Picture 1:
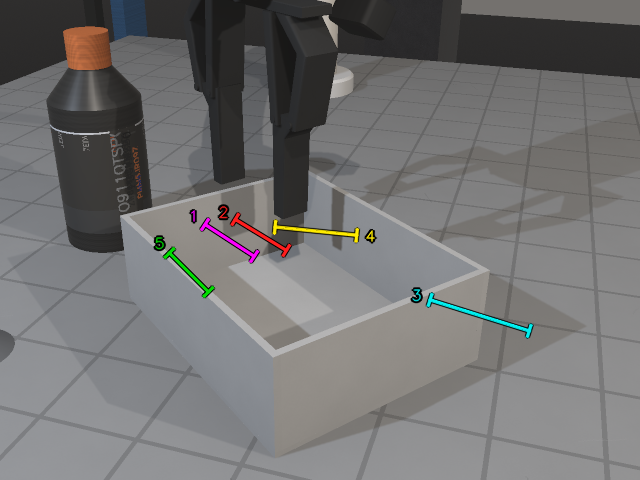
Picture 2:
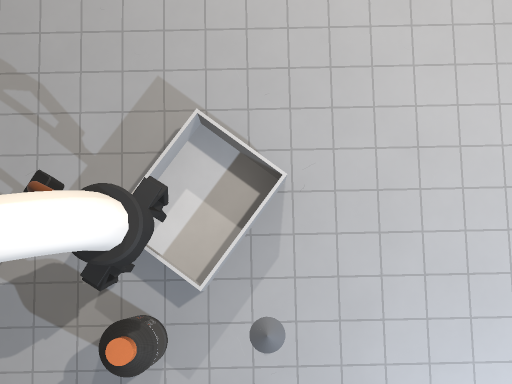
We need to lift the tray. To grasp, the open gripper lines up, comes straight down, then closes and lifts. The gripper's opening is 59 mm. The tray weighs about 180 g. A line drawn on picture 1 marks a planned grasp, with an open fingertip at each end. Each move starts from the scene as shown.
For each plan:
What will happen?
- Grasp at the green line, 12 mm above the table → It's held firmly, and lifts cleanly.
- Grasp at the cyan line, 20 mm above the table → A finger hits the tray on the way in.
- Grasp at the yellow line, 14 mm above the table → It slips out as the fingers close.
